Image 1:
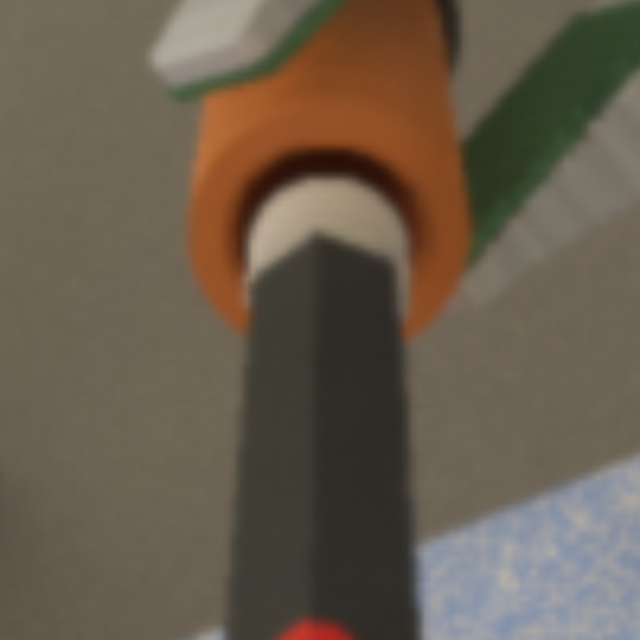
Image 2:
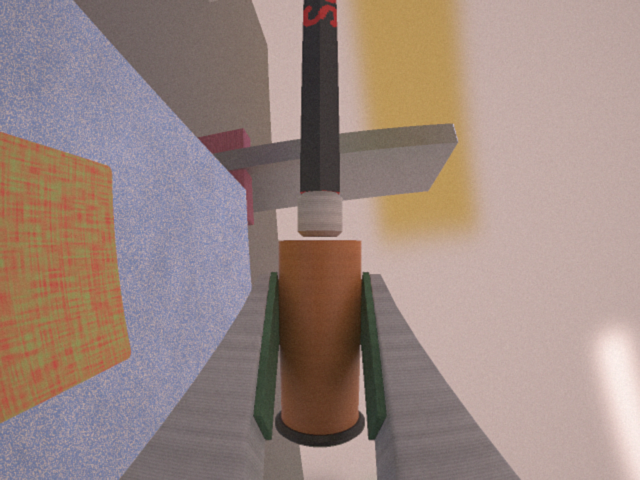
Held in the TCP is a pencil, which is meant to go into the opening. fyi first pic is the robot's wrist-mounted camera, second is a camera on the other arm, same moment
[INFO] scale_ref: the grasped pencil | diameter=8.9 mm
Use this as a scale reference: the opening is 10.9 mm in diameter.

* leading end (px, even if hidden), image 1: (328, 242)
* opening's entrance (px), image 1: (328, 237)
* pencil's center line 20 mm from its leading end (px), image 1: (327, 402)
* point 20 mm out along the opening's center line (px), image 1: (328, 395)
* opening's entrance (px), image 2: (319, 240)
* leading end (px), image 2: (319, 236)
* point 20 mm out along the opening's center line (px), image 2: (319, 142)
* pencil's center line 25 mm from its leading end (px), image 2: (319, 116)
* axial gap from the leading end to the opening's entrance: 0.8 mm
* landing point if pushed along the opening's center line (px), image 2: (319, 240)
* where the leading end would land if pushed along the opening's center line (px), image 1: (328, 237)
